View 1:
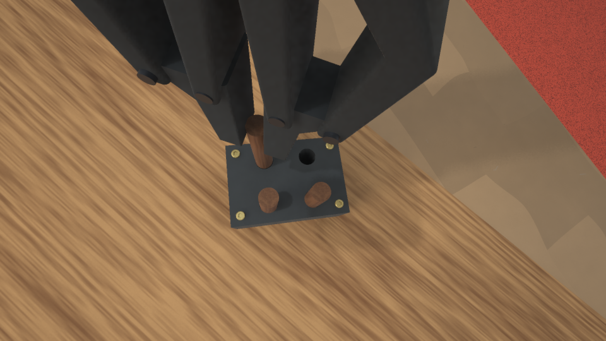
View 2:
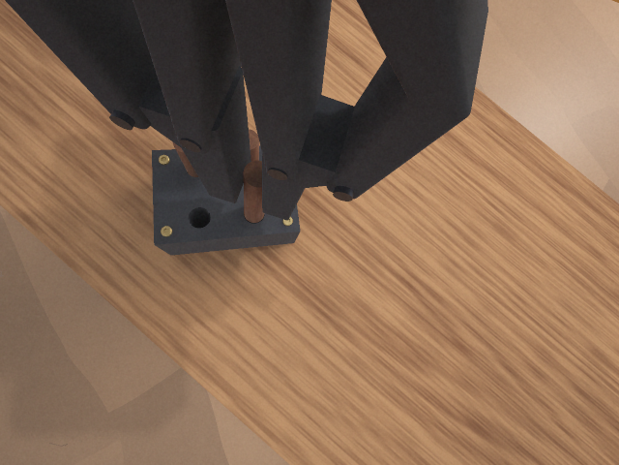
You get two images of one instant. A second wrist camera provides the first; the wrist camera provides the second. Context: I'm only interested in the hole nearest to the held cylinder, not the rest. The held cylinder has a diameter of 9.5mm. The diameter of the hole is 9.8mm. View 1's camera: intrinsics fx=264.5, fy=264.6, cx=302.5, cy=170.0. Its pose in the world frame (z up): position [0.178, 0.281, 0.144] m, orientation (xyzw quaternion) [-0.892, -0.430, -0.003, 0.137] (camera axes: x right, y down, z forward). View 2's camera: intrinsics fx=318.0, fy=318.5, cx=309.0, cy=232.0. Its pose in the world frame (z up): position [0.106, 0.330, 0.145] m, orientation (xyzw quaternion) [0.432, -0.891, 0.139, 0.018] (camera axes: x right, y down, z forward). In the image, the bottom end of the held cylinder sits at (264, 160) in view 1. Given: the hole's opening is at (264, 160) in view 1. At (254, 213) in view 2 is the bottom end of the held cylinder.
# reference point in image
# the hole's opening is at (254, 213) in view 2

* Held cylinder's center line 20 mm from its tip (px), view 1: (261, 148)
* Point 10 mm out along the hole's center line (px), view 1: (263, 155)
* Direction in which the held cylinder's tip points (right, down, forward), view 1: [-0.08, 0.26, 0.96]
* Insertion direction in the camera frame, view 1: [-0.12, 0.24, 0.96]
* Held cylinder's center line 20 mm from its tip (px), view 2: (255, 199)
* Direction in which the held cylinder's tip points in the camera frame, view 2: [-0.19, 0.22, 0.96]
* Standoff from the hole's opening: 0 mm
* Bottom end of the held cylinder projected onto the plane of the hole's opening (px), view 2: (254, 213)
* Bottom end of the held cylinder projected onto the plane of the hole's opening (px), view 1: (264, 160)
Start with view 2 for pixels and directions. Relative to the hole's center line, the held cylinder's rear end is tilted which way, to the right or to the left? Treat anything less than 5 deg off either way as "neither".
neither
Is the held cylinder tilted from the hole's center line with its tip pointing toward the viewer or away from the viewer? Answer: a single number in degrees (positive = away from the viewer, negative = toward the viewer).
1.0
